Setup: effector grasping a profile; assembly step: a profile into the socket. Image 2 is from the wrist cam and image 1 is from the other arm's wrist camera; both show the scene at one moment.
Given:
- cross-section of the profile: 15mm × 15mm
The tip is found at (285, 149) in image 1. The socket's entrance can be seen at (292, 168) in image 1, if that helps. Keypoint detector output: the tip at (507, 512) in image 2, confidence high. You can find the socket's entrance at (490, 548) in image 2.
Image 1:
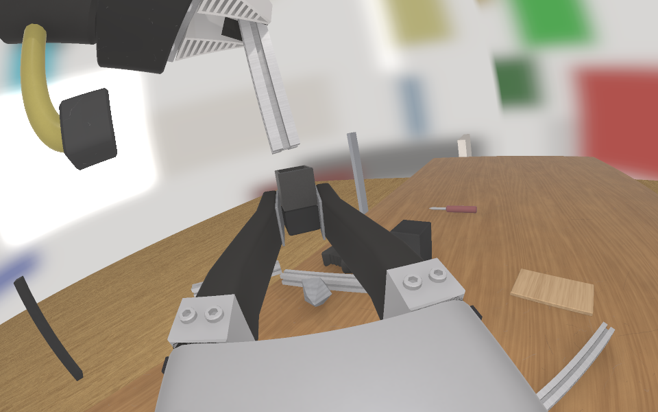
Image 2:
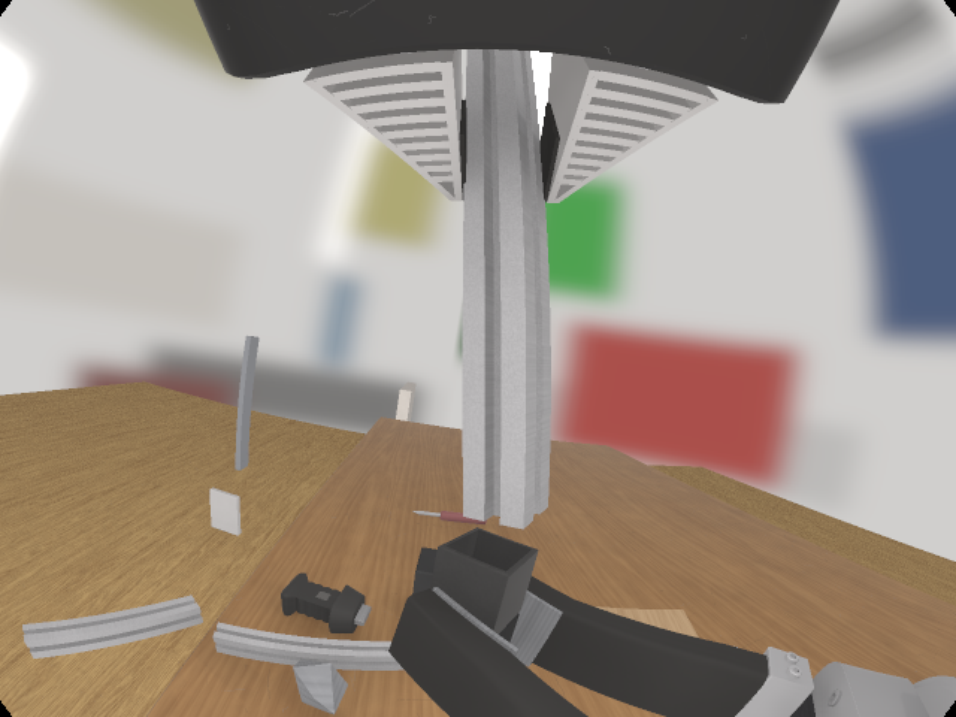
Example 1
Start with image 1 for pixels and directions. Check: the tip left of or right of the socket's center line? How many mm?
2.1 mm left
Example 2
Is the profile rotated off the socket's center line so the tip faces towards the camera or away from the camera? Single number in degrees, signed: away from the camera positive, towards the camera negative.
-8
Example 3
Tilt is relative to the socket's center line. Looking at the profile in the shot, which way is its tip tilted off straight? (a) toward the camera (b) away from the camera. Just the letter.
a
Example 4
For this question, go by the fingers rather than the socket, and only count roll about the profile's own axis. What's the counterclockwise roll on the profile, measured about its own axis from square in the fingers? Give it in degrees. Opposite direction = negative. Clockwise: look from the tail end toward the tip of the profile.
-31
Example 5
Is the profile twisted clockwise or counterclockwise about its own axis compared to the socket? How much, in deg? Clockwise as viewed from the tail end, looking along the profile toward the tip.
1° clockwise
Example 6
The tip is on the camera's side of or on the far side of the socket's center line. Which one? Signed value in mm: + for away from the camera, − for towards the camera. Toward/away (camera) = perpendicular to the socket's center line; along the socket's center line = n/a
-3.3
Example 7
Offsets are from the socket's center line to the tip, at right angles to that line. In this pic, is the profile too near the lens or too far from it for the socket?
Too near
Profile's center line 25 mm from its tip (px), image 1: (273, 107)
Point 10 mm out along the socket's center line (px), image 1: (289, 151)
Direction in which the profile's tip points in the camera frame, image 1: [0.28, 0.95, 0.15]
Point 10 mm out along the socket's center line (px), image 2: (499, 513)
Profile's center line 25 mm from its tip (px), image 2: (508, 408)
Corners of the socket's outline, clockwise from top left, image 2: (445, 545), (478, 529), (532, 549), (506, 571)
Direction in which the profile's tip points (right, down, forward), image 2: [0.00, 1.00, -0.04]
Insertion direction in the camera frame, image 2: [-0.19, 0.98, -0.06]
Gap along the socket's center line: 12.0 mm
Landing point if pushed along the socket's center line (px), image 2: (496, 555)
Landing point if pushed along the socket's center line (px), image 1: (289, 170)
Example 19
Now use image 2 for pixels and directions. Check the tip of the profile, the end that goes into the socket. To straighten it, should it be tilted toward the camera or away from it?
Toward the camera
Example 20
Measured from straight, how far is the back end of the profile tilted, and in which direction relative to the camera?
3°, toward the camera
